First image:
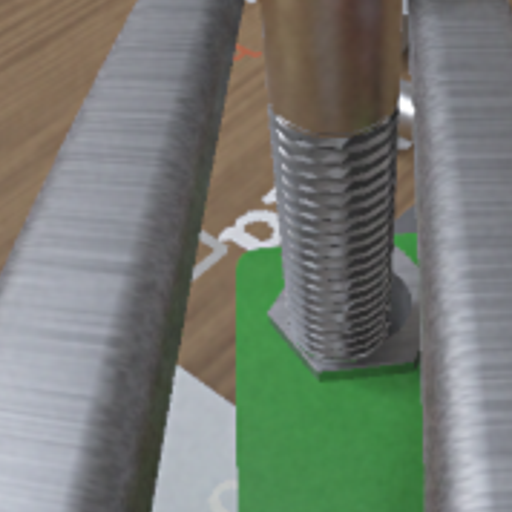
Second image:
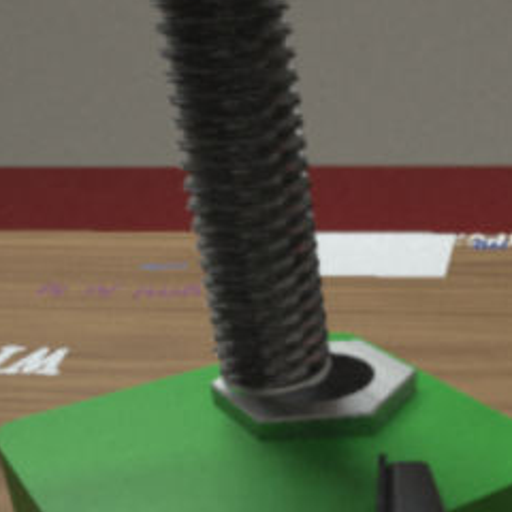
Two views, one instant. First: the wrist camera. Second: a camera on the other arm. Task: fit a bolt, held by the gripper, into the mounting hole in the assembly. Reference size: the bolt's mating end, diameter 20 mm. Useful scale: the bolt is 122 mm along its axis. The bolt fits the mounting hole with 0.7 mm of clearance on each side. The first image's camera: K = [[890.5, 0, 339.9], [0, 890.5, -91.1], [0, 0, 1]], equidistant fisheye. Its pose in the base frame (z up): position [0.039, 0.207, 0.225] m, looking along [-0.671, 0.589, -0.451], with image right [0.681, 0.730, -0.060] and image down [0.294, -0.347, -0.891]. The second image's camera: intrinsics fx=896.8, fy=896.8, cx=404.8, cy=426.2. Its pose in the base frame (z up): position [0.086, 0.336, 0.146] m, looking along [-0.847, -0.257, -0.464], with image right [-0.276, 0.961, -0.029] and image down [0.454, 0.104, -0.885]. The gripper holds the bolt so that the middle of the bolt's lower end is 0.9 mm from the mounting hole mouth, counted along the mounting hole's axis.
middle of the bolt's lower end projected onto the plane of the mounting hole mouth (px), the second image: (277, 376)
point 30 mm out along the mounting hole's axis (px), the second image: (300, 205)
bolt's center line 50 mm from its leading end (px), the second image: (230, 70)
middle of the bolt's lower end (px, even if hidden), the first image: (339, 322)
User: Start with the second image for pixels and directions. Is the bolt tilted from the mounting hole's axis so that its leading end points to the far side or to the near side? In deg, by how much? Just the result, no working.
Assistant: far side, 4°
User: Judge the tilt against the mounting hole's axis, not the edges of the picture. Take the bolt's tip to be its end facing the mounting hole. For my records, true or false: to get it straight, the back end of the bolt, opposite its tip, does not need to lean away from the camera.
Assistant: False
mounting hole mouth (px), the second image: (314, 376)
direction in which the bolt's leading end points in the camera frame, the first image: [0.01, 0.86, 0.51]
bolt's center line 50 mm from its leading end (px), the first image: (335, 148)
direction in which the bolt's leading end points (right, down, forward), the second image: [0.06, 0.85, 0.53]
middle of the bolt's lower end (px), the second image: (276, 372)
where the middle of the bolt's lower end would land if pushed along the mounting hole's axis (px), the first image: (340, 325)
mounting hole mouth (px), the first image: (357, 303)
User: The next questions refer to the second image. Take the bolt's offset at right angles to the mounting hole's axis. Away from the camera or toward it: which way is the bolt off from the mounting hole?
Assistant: away
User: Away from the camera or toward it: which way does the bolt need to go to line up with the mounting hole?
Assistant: toward
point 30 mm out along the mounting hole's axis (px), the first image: (349, 200)
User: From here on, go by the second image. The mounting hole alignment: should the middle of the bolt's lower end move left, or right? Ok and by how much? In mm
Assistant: right, 6.4 mm
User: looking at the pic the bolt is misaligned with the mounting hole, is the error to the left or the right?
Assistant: to the left
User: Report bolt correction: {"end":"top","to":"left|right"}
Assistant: {"end":"top","to":"right"}
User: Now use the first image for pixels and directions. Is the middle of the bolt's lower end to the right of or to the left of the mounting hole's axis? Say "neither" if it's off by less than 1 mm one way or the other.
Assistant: left
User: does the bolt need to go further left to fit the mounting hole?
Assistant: no
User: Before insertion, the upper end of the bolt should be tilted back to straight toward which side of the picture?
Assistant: Left
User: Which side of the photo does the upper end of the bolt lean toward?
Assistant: The right.
